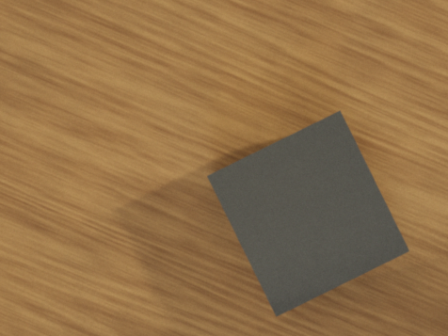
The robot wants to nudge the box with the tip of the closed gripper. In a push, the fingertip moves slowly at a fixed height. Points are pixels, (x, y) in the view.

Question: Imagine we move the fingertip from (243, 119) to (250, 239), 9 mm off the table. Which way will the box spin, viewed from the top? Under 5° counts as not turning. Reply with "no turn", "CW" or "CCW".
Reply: CCW

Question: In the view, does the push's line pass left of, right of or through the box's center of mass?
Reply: Left of it

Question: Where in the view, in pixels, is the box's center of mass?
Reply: (307, 214)

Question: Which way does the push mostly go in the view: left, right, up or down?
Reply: down
